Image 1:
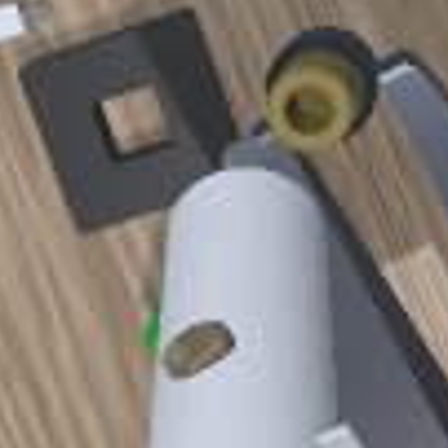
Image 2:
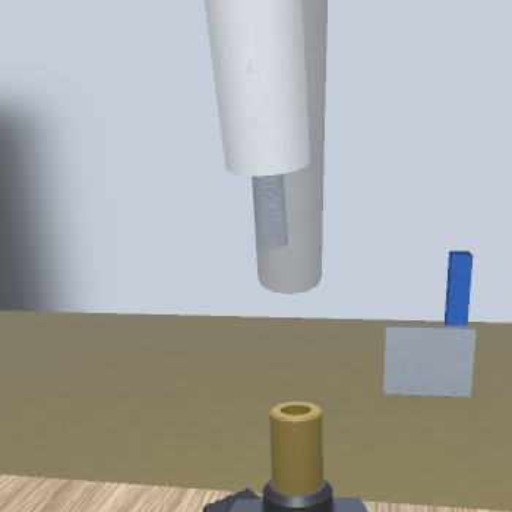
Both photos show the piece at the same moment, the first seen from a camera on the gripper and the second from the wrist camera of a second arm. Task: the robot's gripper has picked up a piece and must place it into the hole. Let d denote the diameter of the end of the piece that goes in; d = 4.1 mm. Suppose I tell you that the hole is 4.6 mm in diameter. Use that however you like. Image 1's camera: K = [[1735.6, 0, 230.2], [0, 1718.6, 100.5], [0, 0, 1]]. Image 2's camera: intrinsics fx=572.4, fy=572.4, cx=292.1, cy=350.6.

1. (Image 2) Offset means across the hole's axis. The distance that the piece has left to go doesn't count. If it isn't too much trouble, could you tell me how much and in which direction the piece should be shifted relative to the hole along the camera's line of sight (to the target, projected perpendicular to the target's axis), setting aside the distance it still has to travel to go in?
1.1 mm toward the camera
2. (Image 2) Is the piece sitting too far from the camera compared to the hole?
Yes
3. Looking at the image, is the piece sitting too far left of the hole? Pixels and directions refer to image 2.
Yes
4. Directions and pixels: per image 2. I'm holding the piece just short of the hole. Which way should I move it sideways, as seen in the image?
Right.
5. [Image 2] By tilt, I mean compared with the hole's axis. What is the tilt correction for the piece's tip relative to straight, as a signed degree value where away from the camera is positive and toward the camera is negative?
-19°
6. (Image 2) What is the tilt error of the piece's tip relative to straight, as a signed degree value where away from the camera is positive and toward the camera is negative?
+19°
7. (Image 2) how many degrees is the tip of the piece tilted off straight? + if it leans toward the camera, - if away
-19°
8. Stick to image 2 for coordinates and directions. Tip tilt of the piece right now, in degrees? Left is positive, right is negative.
-3°
